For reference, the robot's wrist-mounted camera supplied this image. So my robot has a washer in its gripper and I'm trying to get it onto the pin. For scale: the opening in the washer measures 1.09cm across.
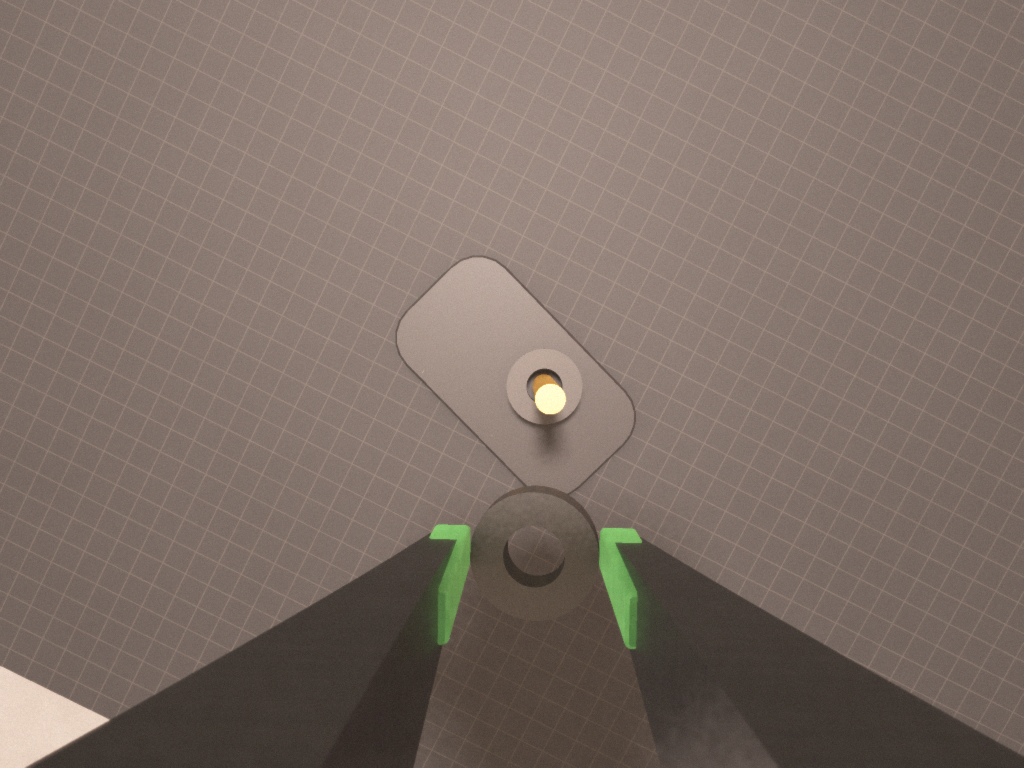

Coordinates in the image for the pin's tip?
[550, 399]
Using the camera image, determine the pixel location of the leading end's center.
[537, 546]
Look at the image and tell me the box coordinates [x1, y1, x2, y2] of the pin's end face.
[535, 384, 565, 414]
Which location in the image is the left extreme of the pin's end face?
[535, 399]
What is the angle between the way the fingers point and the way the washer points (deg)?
6°
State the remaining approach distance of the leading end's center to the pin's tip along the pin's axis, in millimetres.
Can't tell exactly when looking along the axis: roughly 17 to 34 mm. A look from the side would settle it.
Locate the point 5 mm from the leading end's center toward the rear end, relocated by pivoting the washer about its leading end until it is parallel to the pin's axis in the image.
[537, 554]
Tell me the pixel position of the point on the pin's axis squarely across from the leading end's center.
[556, 411]
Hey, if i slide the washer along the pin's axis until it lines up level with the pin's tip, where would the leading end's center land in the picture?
[534, 507]
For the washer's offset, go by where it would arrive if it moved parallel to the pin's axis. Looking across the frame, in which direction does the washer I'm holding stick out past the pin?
To the left.
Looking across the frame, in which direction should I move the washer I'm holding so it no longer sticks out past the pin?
To the right.
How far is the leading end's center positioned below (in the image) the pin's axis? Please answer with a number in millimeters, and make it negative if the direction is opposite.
+25
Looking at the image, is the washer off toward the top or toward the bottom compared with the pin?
It's off toward the bottom of the image.
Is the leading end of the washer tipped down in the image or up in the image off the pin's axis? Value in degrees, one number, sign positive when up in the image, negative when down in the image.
0
